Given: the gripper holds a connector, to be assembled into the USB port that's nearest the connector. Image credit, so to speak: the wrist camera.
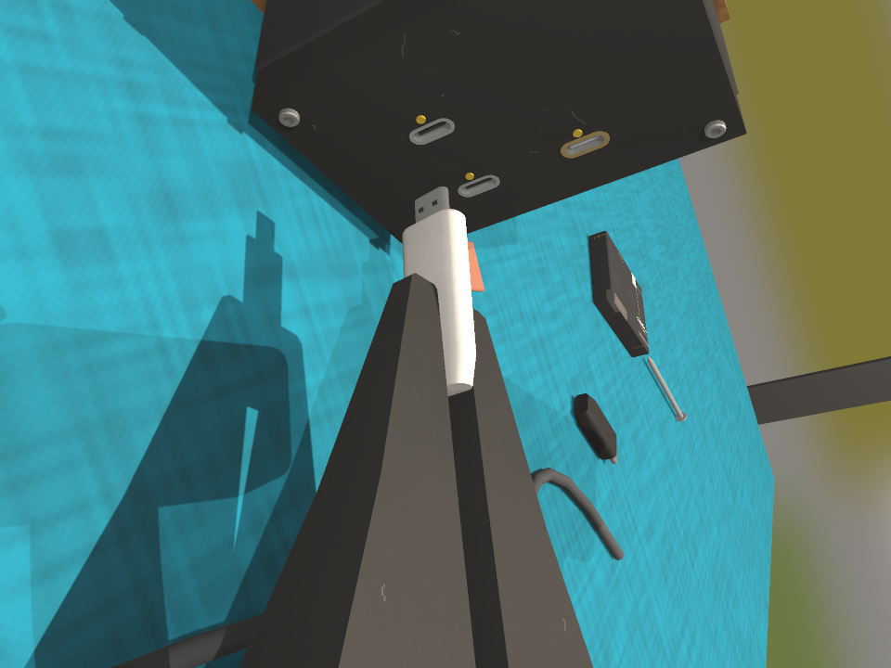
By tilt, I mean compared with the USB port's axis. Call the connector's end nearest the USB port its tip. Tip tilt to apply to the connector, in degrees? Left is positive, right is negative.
-3°
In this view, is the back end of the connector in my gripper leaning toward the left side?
No
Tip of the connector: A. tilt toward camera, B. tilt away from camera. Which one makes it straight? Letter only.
B
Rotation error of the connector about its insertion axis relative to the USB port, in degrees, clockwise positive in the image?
-10
